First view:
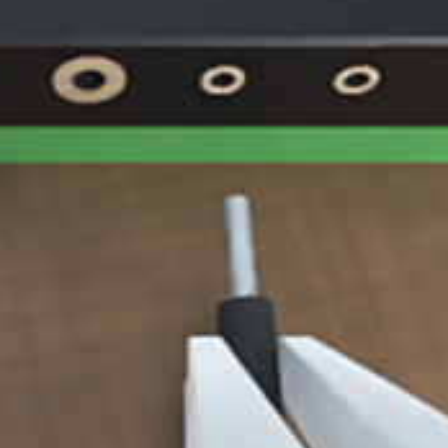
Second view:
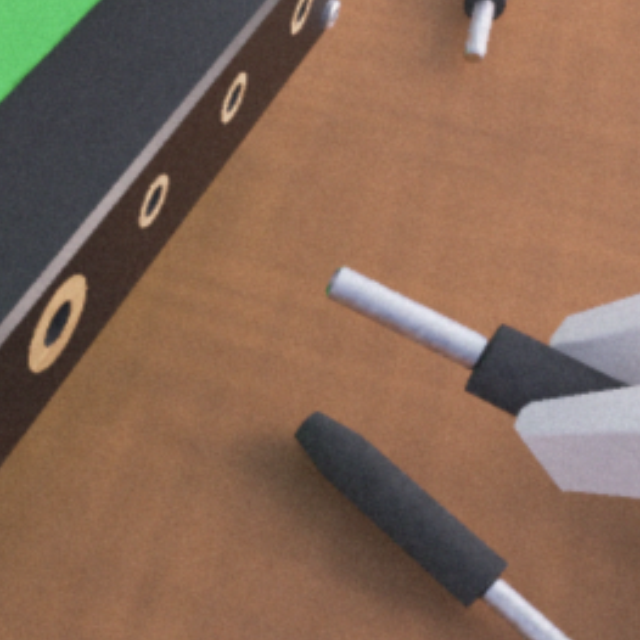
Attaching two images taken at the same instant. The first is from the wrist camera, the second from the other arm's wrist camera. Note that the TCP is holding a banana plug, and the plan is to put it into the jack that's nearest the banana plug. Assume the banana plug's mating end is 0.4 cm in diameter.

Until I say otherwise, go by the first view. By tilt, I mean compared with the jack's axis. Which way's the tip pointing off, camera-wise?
Toward the camera.
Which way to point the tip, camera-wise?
Away from the camera.
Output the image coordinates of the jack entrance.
(222, 80)
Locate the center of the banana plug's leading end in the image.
(235, 198)
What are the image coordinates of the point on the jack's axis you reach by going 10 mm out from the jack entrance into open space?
(228, 130)
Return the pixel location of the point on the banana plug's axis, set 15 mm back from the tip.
(243, 287)
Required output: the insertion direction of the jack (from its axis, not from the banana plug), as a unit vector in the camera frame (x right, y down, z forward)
[0.00, -0.87, 0.49]
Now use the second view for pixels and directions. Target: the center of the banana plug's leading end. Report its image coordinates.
(331, 279)
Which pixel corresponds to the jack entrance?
(153, 200)
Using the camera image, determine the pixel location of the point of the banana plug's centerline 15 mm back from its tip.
(457, 343)
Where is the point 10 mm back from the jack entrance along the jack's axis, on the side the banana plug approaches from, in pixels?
(228, 233)
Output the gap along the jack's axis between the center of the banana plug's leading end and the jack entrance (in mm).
22.8
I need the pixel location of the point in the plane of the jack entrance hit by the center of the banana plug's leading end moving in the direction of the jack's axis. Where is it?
(153, 201)
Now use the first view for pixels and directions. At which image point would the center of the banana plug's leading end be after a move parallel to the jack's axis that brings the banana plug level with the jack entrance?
(222, 80)
